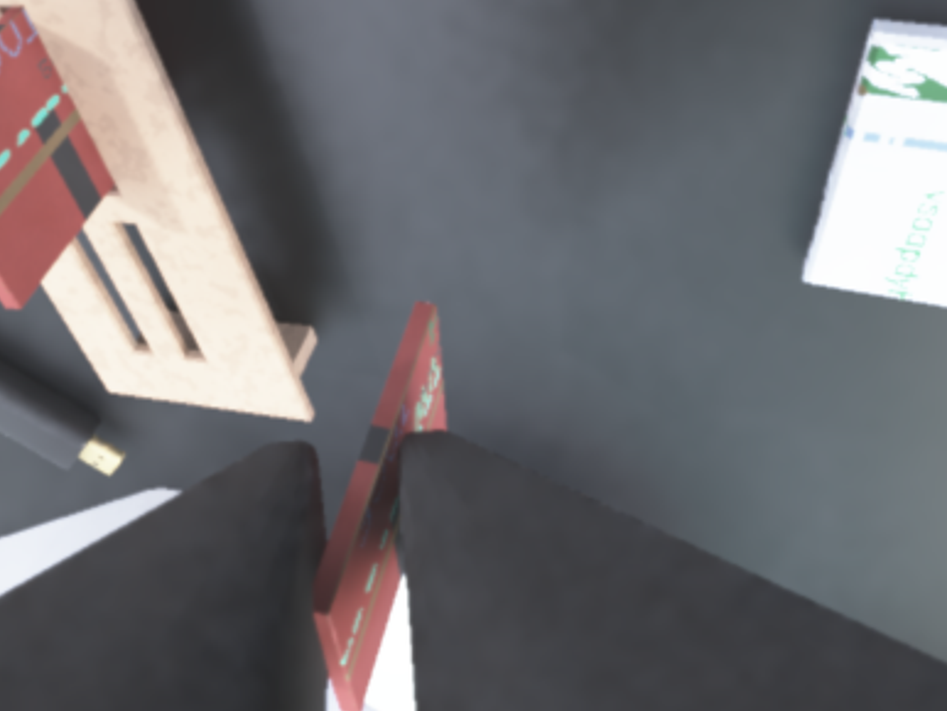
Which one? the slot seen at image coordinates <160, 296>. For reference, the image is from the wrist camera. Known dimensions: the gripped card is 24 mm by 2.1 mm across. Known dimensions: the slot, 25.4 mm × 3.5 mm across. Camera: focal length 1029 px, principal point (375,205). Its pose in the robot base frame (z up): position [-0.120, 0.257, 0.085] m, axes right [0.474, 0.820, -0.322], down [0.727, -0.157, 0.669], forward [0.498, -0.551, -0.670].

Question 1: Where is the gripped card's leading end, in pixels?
(432,372)

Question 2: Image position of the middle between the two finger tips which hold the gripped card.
(363,515)

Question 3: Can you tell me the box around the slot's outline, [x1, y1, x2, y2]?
[110, 223, 204, 361]

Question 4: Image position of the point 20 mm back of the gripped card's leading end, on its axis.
(376,542)

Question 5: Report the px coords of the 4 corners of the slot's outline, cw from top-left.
(110,223), (134,225), (204,361), (183,358)

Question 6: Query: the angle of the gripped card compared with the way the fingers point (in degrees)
39

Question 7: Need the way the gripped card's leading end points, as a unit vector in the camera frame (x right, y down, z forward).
[0.30, -0.70, 0.64]

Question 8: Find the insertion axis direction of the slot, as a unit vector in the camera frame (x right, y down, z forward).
[0.32, -0.67, 0.67]

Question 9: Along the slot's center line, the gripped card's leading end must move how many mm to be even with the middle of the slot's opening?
8 mm

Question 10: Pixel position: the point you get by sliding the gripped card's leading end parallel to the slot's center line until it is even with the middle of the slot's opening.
(454,313)

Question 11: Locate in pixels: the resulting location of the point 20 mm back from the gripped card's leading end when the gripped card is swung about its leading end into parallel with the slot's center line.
(372,537)

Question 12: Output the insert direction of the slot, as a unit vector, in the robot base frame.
[0.00, 0.00, -1.00]

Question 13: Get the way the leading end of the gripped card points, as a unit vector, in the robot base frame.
[-0.05, 0.00, -1.00]

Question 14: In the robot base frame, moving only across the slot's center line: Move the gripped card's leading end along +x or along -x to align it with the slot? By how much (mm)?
9 mm -x

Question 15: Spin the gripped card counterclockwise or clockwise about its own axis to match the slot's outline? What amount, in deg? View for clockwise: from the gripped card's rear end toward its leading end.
9° counterclockwise

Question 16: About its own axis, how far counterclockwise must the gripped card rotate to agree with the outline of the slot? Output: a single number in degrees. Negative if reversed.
9

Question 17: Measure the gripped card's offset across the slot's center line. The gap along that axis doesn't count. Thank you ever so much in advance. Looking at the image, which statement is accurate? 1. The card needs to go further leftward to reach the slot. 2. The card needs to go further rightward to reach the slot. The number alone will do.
1

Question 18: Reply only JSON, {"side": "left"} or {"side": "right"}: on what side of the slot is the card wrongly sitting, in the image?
{"side": "right"}

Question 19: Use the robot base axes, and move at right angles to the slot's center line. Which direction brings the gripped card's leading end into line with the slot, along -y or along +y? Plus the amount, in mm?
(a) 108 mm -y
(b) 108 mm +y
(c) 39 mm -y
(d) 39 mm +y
c

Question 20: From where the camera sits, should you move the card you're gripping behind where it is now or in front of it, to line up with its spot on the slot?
Behind

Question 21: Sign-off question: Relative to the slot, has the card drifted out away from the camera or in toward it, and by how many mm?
In toward the camera, 24 mm

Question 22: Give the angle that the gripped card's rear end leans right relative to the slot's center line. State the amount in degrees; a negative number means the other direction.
2

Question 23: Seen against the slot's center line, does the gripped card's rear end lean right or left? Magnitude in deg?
2° right
